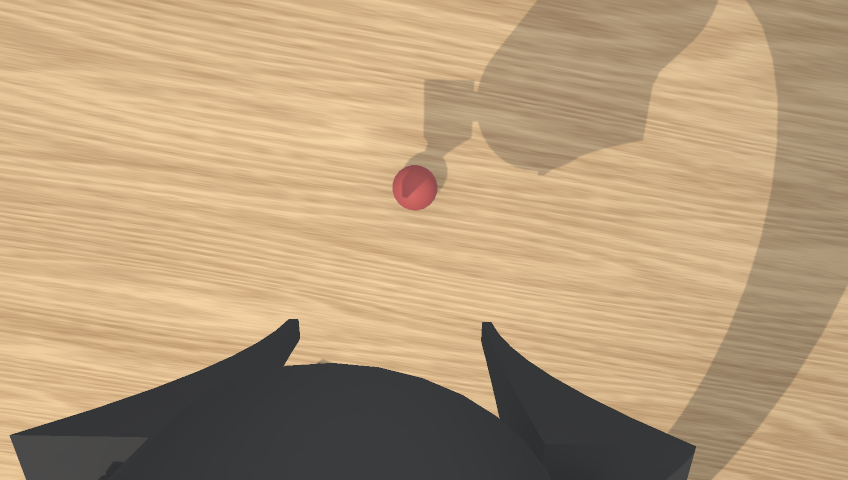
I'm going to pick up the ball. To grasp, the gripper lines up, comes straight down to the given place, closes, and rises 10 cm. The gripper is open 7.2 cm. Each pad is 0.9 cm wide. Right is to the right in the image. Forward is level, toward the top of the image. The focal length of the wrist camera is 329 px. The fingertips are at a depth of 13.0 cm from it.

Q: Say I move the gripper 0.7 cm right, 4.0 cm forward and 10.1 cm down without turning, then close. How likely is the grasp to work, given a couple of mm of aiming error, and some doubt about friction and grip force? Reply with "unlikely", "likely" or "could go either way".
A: could go either way
